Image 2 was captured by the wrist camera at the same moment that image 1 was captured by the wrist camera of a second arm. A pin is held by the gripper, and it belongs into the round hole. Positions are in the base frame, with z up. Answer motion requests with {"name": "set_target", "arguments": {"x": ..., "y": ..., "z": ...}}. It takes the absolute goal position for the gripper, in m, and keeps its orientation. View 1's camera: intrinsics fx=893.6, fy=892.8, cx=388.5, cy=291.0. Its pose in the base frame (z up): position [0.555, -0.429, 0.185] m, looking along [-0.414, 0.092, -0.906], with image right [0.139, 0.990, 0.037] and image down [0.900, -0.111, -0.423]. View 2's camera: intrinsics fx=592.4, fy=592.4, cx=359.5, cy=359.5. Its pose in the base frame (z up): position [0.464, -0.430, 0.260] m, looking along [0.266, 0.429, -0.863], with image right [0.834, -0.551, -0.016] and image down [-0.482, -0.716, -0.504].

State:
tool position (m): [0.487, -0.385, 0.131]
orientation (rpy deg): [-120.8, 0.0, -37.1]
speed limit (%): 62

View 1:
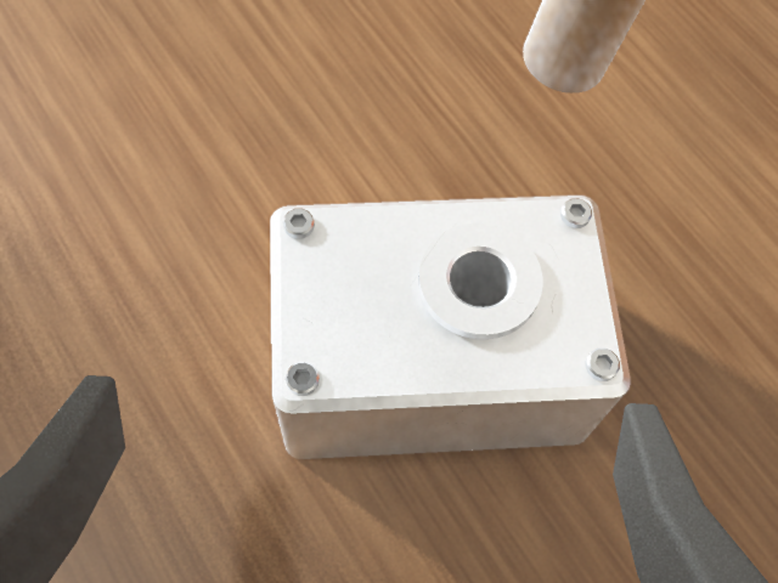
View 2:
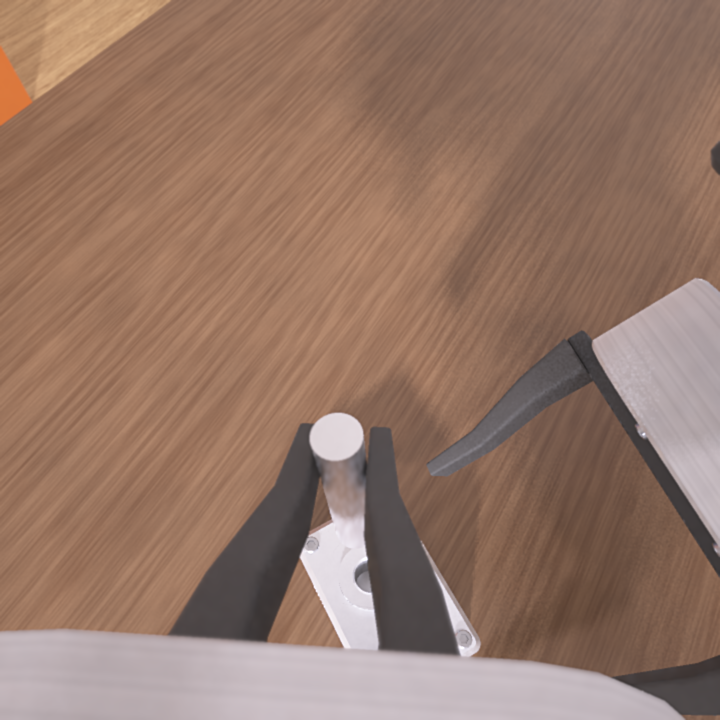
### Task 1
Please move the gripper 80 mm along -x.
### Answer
{"name": "set_target", "arguments": {"x": 0.407, "y": -0.385, "z": 0.131}}
